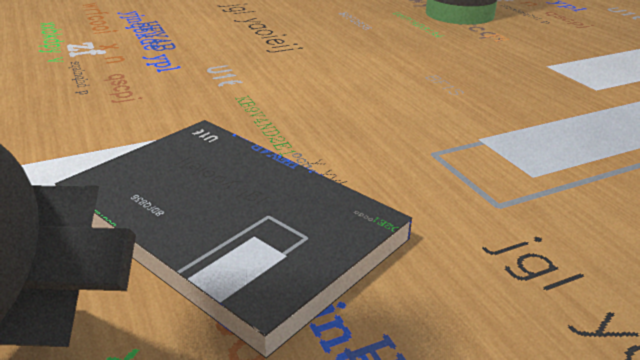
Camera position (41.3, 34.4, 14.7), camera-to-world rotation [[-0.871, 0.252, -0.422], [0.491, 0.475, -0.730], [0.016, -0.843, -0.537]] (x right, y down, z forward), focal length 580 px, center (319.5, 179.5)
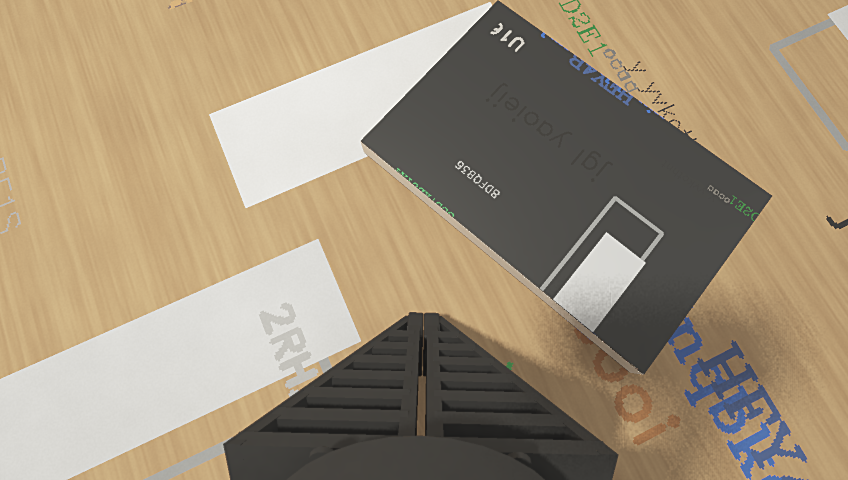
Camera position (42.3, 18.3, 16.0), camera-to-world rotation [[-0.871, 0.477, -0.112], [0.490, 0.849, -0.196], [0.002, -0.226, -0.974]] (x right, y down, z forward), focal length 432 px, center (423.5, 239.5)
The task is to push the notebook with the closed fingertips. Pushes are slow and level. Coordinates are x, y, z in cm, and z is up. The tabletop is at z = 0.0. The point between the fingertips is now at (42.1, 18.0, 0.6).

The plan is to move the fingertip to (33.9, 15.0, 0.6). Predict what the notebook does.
It slides along with almost no turn.
